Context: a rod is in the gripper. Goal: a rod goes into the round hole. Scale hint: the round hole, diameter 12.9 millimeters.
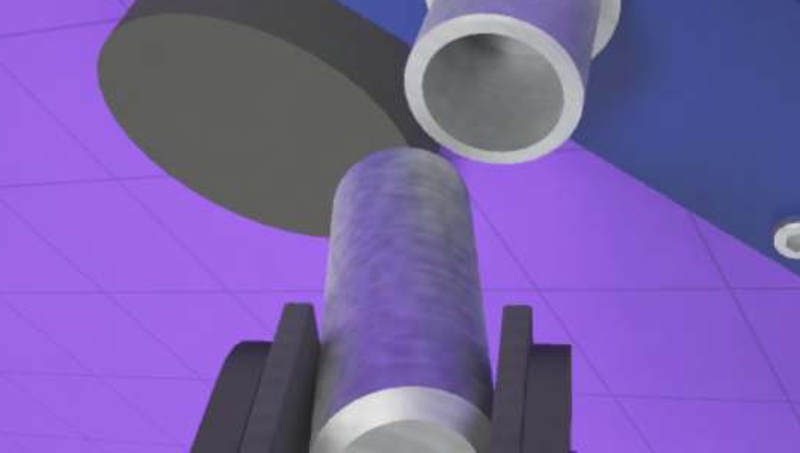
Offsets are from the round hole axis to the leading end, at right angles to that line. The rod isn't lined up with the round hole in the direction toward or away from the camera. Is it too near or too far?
Too far

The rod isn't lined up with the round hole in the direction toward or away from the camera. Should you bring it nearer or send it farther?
Nearer

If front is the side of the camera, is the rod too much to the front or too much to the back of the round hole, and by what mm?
Too much to the back, 13.3 mm.

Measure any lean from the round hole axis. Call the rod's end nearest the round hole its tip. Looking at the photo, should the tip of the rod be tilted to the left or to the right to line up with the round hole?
To the right.

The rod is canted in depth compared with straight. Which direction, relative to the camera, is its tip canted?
Away from the camera

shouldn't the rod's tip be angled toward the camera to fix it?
yes

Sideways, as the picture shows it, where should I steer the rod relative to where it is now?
Further right
